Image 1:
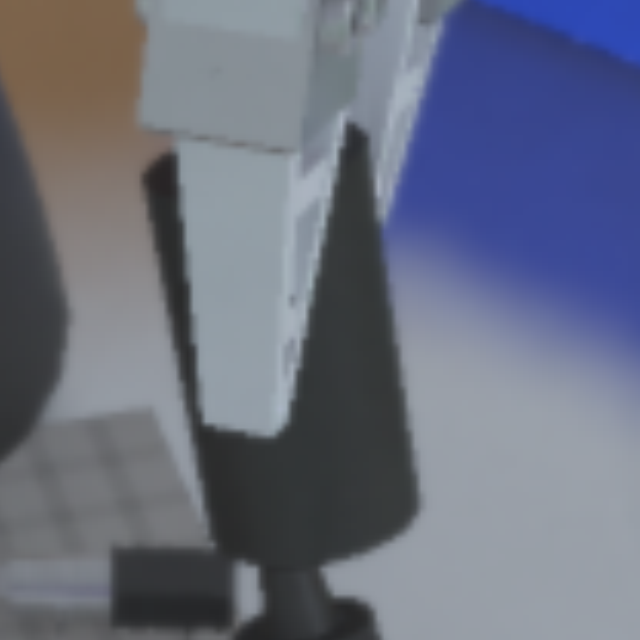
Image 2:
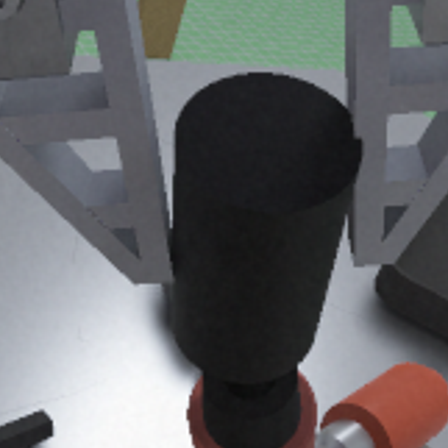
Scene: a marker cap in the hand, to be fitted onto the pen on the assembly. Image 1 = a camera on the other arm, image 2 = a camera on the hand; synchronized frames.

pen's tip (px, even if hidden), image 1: (282, 539)
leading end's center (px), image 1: (314, 519)
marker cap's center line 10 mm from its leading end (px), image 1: (296, 407)
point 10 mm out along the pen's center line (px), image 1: (256, 424)
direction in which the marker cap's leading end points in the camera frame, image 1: [0.21, 0.86, 0.46]
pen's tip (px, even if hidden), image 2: (248, 347)
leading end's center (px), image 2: (244, 320)
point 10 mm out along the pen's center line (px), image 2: (245, 307)
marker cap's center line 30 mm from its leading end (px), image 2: (268, 144)
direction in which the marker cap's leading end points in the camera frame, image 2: [-0.10, 0.56, 0.82]
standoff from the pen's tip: 1.3 mm
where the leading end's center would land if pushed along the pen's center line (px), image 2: (244, 325)
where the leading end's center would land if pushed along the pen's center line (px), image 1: (318, 534)
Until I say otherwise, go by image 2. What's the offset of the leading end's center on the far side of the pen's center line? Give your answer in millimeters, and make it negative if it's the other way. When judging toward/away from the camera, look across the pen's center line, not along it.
3.0
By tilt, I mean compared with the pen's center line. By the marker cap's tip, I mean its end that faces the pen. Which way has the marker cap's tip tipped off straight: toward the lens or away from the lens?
Toward the lens, by 5°.
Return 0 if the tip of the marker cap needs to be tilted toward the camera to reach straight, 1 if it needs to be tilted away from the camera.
1
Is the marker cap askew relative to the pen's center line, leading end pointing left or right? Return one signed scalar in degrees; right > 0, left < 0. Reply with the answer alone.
-6
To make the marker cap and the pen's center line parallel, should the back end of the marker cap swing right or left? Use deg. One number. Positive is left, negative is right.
6
